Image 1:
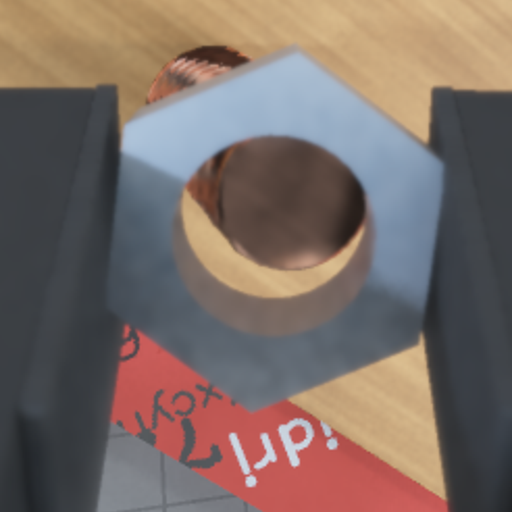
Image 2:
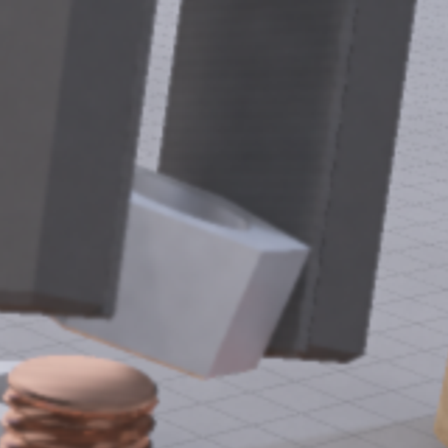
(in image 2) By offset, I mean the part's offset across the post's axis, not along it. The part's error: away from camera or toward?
Away from the camera.

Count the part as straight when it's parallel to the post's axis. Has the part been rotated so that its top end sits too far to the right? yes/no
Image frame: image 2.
yes

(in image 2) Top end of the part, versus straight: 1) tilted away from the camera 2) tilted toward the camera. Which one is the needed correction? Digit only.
2

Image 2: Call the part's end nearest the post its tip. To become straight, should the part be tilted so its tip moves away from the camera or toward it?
It should be tilted so its tip moves away from the camera.

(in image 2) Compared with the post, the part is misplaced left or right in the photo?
Right

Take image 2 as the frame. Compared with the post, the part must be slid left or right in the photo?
Left

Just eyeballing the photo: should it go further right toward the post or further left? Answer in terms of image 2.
It should go further left.
